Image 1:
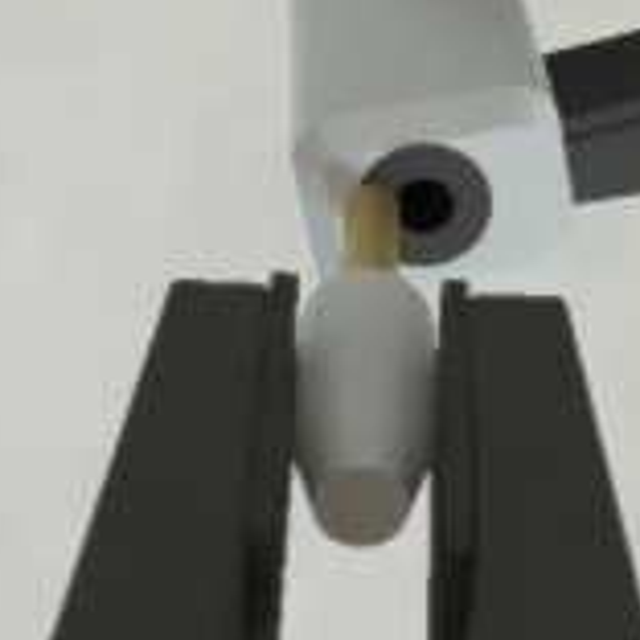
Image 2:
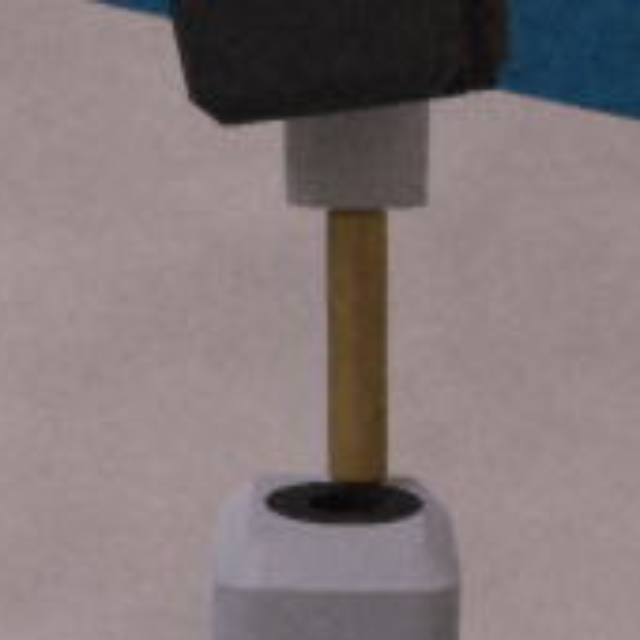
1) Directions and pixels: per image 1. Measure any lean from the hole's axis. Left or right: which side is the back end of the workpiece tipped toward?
Left
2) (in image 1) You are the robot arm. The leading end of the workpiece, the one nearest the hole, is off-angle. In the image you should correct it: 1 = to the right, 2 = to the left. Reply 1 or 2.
2
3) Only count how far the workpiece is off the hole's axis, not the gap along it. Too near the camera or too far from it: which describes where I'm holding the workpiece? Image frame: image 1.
Too near the camera.
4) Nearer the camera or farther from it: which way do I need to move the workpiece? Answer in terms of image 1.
Farther from it.
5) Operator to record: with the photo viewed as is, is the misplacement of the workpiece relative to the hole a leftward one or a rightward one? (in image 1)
Leftward
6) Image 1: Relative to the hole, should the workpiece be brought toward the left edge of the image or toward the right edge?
It should be brought toward the right edge.
